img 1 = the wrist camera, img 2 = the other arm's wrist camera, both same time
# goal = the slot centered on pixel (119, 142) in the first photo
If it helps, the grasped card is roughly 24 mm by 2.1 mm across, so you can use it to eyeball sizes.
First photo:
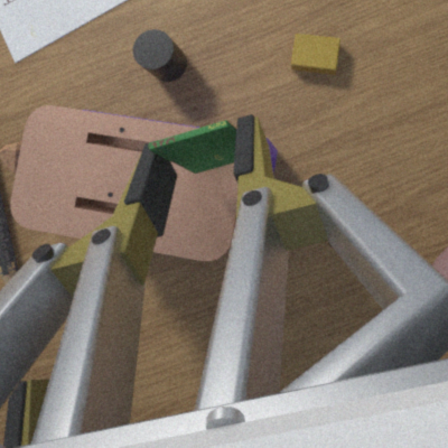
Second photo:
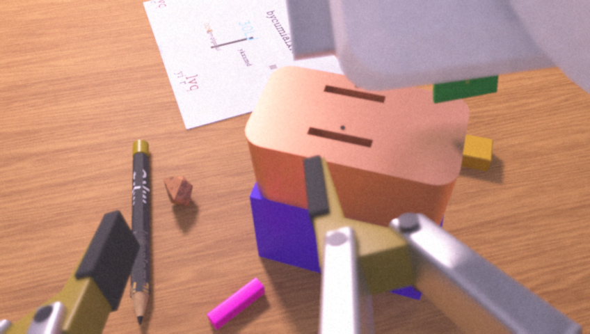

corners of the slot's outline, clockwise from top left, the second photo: (325, 84), (385, 96), (383, 103), (323, 91)
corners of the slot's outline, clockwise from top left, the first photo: (87, 132), (154, 142), (152, 153), (85, 143)
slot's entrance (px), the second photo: (354, 93)
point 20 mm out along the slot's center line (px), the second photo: (356, 58)
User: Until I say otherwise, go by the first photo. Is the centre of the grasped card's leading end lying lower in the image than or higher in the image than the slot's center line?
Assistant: lower
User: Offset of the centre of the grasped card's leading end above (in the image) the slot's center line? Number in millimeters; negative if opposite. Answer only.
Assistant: -6
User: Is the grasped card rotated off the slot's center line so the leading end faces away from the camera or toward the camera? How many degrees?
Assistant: toward, 9°
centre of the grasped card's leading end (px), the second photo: (464, 97)
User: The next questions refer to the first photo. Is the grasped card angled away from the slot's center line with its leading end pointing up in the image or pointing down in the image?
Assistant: down
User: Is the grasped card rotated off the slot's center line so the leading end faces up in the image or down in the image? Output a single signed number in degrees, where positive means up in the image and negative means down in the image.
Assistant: -14
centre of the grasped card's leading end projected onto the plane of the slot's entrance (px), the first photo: (233, 161)
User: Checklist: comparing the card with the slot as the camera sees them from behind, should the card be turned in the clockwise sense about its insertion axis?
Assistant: Yes
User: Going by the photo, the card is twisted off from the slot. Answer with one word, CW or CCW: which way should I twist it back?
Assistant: CW
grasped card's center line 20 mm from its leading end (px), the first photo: (204, 146)
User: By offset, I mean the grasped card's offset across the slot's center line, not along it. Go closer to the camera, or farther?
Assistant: Farther.
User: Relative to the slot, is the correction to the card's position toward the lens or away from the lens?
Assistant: Away from the lens
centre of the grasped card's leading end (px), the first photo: (227, 162)
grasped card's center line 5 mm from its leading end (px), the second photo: (465, 85)
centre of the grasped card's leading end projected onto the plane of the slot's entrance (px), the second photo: (459, 114)
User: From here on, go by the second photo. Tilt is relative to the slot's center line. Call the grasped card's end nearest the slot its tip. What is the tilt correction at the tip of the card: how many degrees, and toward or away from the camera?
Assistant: 14° away from the camera
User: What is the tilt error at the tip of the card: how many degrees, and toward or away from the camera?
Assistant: 14° toward the camera
